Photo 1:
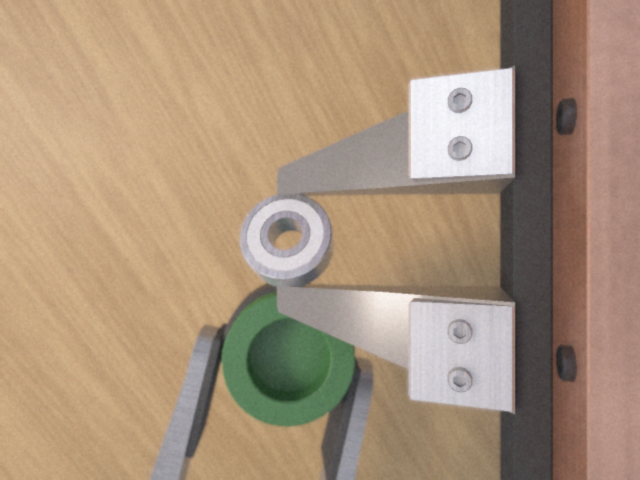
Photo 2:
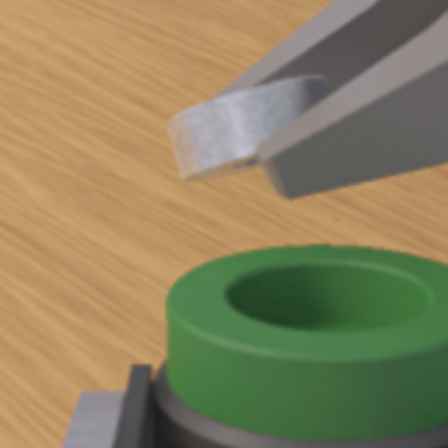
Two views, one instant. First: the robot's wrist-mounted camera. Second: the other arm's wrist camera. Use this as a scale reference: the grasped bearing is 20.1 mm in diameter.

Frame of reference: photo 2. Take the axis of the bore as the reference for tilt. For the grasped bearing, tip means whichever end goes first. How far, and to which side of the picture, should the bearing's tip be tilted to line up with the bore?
16° to the left

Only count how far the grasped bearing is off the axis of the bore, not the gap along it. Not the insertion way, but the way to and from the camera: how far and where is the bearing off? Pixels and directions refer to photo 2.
27.6 mm too far from the camera

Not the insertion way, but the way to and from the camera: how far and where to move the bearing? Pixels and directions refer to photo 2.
27.6 mm closer to the camera

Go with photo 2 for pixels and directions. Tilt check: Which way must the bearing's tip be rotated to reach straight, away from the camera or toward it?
The tip must be rotated 19° away from the camera.

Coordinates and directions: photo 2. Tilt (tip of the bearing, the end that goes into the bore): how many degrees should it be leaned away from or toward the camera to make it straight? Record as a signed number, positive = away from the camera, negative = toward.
19°

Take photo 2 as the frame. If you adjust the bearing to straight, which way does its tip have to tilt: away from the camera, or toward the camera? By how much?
Away from the camera, 19 degrees

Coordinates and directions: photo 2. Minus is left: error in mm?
-7.4 mm

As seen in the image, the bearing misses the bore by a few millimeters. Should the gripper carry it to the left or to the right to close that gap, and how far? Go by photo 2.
To the right, 7.4 mm

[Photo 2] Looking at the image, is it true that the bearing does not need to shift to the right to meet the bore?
No
